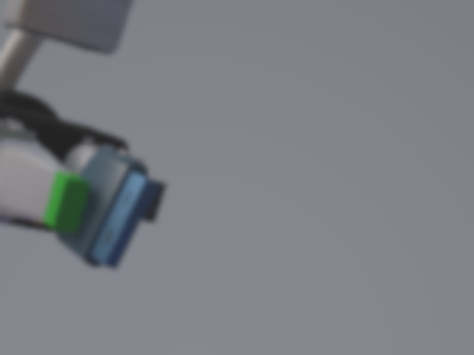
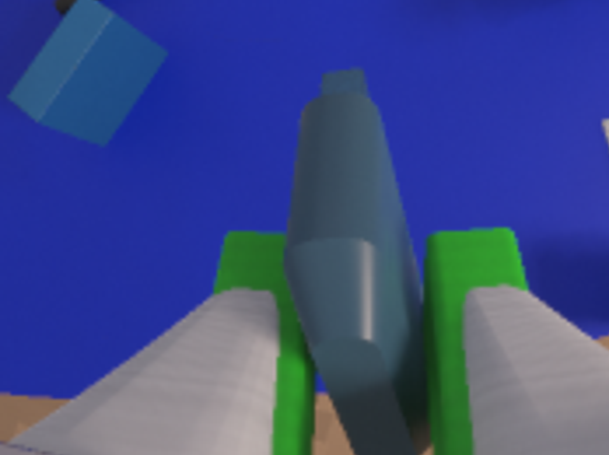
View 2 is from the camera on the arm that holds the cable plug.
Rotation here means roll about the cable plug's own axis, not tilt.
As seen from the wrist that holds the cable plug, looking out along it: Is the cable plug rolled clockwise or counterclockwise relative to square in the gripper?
counterclockwise

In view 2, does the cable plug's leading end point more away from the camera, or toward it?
away

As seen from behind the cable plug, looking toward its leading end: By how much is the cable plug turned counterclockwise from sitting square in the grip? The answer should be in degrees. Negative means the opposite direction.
+10

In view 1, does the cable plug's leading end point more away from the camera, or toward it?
toward
